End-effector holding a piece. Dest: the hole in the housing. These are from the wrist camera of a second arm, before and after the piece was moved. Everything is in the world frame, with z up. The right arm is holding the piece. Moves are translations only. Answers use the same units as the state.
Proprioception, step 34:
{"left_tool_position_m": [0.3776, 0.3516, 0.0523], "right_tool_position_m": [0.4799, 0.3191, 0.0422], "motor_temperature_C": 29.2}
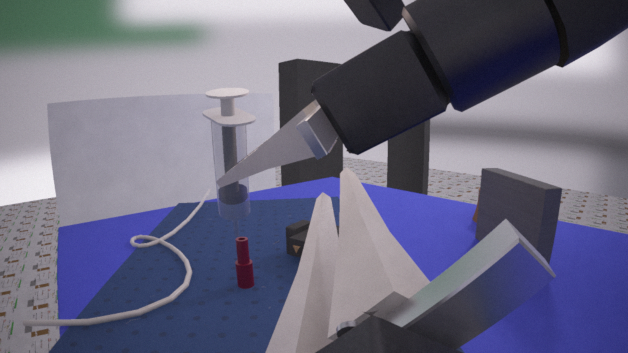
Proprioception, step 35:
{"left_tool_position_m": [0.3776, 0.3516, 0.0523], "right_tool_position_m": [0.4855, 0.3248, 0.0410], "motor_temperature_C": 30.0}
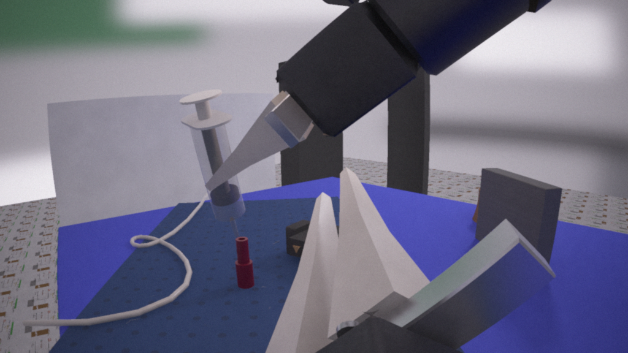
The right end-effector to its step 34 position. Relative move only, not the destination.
[-0.0056, -0.0057, 0.0012]
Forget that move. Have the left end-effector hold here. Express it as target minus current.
[0.0000, 0.0000, 0.0000]
